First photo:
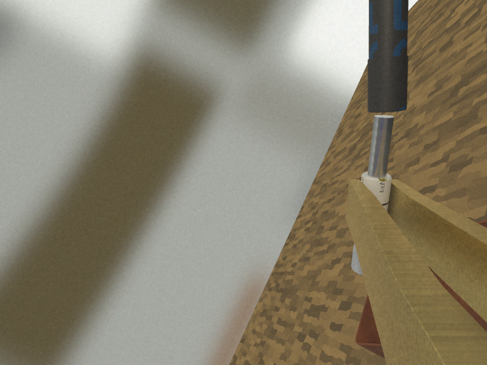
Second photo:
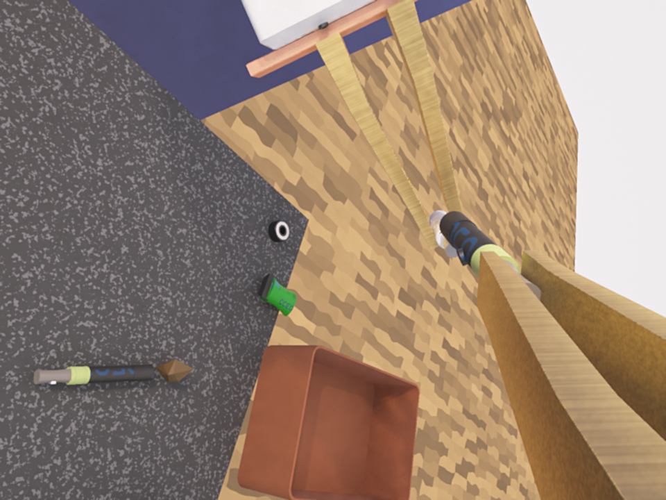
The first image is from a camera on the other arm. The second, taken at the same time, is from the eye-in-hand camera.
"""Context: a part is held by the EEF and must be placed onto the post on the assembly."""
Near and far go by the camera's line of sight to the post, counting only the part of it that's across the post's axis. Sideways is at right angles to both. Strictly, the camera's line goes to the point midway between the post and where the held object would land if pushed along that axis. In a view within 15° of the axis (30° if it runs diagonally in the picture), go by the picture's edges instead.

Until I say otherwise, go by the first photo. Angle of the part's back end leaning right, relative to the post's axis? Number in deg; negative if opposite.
-6
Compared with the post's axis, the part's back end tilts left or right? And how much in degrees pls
left, 6°
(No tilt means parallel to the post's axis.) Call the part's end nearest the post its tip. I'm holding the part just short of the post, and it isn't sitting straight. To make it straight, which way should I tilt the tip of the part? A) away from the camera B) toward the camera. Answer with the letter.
A
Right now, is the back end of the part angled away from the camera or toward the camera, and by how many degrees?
Away from the camera, 2 degrees
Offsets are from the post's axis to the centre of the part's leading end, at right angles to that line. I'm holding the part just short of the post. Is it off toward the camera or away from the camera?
It's off toward the camera.
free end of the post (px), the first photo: [384, 116]
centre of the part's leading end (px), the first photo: [386, 110]
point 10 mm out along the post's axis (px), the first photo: [387, 89]
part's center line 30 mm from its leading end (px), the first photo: [388, 17]
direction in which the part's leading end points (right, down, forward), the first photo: [0.09, 0.96, 0.26]
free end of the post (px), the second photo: [453, 250]
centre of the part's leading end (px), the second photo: [453, 225]
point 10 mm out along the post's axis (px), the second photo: [456, 256]
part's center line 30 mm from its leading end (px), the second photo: [471, 244]
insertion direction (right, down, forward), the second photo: [0.10, -0.26, 0.96]
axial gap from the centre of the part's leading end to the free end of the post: 3.8 mm
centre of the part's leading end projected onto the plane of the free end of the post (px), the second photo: [452, 223]
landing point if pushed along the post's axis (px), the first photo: [385, 121]
